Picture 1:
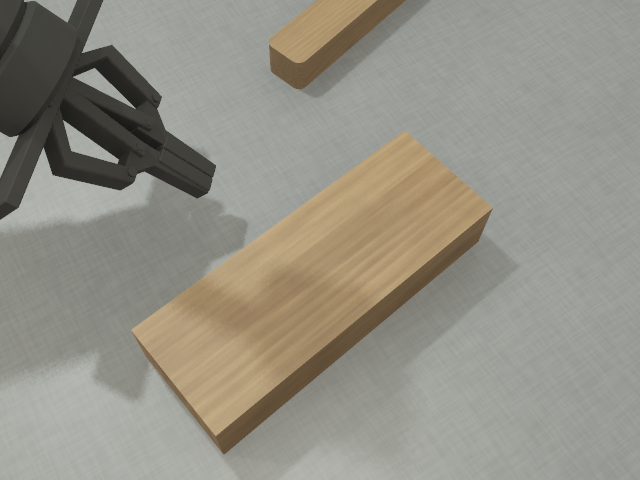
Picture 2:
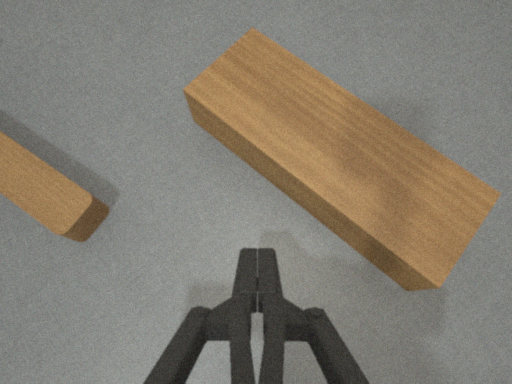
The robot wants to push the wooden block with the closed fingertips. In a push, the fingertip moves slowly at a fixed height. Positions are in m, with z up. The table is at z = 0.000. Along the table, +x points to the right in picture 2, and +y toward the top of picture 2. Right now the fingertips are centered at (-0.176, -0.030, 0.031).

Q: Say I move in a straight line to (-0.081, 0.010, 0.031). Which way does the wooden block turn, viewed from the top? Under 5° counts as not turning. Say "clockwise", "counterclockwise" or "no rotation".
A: counterclockwise
